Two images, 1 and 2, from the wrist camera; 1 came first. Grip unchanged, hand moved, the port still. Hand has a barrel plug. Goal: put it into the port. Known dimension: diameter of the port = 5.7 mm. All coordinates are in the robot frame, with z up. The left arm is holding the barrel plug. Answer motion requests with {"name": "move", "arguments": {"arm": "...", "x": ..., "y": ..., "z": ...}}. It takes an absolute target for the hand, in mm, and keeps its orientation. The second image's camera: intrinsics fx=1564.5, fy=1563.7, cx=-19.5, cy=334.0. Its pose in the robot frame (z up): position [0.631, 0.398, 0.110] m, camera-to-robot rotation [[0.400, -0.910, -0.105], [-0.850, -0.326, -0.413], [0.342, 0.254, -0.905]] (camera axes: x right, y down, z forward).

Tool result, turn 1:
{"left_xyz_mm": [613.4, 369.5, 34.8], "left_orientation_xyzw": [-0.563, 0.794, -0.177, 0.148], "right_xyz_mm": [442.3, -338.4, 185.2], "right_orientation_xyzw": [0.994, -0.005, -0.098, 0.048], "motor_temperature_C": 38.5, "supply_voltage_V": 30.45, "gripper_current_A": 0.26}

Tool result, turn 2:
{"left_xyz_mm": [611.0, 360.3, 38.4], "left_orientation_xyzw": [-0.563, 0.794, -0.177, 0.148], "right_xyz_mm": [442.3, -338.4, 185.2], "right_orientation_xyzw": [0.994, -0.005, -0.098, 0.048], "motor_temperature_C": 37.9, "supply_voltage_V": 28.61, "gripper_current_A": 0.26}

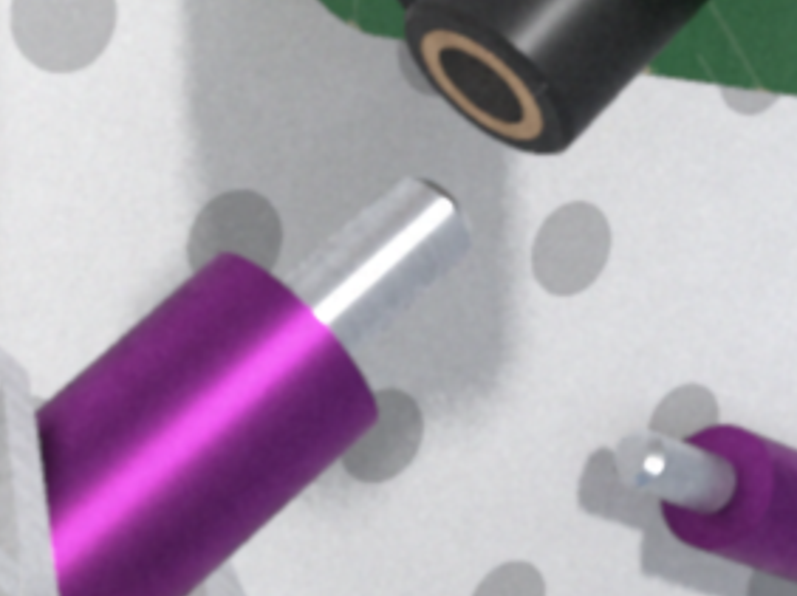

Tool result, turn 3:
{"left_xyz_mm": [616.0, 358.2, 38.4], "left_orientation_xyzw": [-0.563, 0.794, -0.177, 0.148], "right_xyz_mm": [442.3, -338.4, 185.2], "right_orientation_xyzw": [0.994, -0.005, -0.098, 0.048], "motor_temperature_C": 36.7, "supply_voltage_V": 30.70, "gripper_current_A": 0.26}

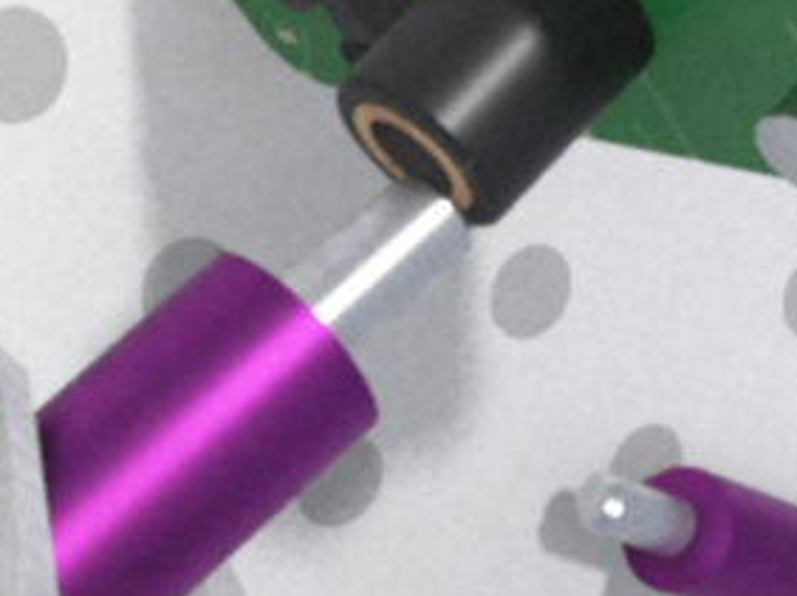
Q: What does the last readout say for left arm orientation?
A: [-0.563, 0.794, -0.177, 0.148]
